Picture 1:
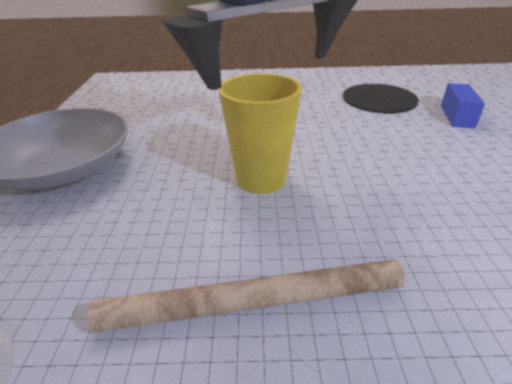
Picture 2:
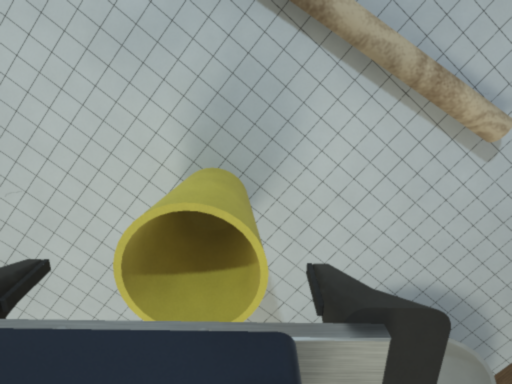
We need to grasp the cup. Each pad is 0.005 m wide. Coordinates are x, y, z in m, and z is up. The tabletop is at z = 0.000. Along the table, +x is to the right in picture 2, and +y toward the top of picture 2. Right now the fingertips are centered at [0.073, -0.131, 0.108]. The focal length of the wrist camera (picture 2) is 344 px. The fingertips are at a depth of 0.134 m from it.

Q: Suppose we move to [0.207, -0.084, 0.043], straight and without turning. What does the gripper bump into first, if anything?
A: The cup

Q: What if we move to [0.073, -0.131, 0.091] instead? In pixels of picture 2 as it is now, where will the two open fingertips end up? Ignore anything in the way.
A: [71, 244] and [300, 247]

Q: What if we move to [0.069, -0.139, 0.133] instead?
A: [1, 328] and [306, 332]
